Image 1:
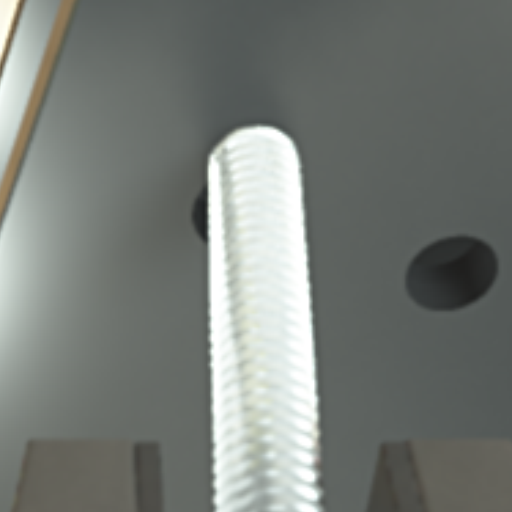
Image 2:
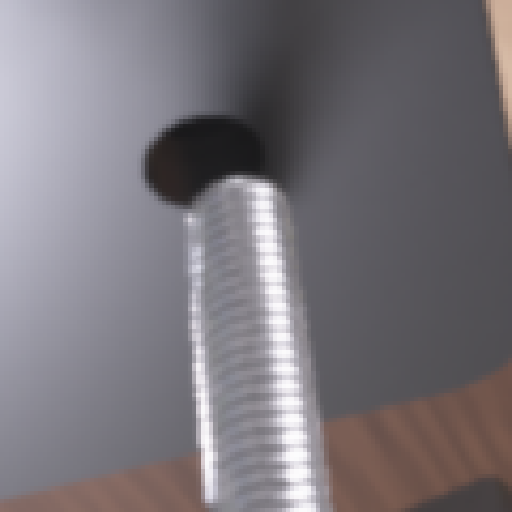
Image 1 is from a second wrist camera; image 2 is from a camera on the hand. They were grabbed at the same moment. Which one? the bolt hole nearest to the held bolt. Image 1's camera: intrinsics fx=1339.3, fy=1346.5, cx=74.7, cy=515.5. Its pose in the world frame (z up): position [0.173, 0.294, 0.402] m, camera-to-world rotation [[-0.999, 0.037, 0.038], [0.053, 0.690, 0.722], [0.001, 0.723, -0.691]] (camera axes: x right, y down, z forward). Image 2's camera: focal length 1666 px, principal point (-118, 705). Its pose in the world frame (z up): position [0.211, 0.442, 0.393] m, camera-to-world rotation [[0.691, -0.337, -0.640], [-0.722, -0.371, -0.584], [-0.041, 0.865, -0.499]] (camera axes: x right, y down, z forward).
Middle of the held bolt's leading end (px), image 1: (254, 161)
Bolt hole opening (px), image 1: (239, 212)
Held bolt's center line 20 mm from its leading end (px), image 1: (260, 311)
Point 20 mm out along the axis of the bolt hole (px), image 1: (260, 348)
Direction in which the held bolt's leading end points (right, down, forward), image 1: [0.06, -0.78, 0.63]
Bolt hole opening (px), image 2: (202, 163)
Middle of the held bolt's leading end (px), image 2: (237, 216)
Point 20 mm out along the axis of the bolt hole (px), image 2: (218, 366)
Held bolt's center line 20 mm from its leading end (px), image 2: (257, 399)
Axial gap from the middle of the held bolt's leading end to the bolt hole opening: 1 mm
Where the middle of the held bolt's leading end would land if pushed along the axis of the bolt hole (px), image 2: (236, 212)
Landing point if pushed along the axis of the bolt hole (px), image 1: (253, 158)
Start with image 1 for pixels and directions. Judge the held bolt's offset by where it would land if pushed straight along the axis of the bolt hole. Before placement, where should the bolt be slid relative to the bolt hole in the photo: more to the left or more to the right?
It should be slid more to the left.
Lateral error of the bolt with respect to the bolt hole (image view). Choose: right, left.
Right
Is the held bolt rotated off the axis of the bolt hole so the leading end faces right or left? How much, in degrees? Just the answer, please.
4 degrees right
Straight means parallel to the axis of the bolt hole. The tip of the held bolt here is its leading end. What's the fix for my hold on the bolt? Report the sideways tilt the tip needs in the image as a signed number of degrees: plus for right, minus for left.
-4°
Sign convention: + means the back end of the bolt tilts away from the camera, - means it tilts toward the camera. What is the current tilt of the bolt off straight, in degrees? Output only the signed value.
+4
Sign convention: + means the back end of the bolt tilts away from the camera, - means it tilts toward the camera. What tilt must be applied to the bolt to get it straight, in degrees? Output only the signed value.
-4
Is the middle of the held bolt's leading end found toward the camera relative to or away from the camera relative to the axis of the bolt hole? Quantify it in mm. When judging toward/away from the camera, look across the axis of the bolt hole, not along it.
5 mm toward
